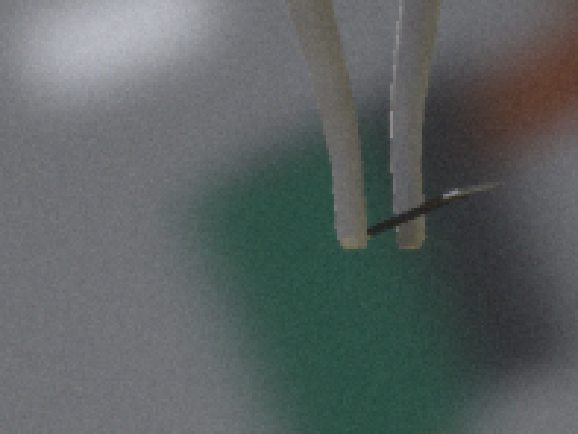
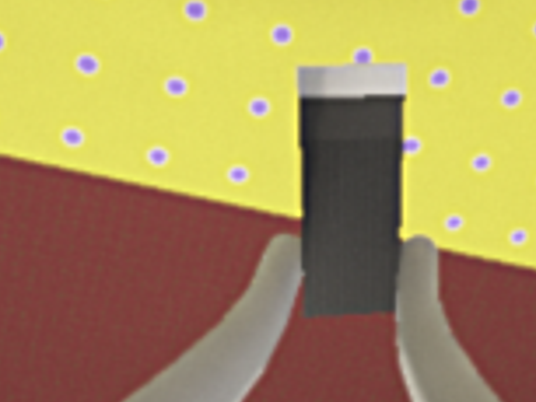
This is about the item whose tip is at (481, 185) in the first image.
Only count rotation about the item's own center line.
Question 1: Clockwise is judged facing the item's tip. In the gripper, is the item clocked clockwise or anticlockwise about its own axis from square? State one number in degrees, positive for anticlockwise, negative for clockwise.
10
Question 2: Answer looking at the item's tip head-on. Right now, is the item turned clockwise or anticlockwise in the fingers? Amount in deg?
10° anticlockwise
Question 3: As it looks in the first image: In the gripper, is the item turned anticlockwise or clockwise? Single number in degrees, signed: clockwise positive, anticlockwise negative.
-10
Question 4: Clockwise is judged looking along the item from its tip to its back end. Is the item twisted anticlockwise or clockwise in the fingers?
anticlockwise
